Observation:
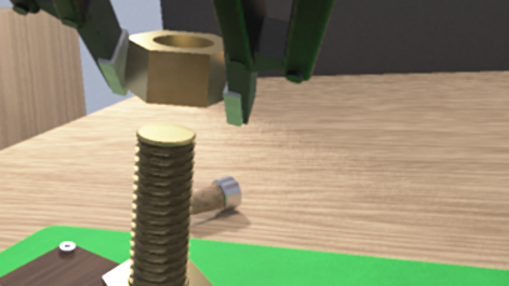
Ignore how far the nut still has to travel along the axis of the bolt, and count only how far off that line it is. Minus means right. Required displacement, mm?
4 mm
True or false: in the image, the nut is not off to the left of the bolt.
True
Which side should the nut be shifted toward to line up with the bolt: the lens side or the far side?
the lens side
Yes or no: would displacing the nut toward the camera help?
Yes
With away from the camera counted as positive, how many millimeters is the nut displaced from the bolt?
6 mm
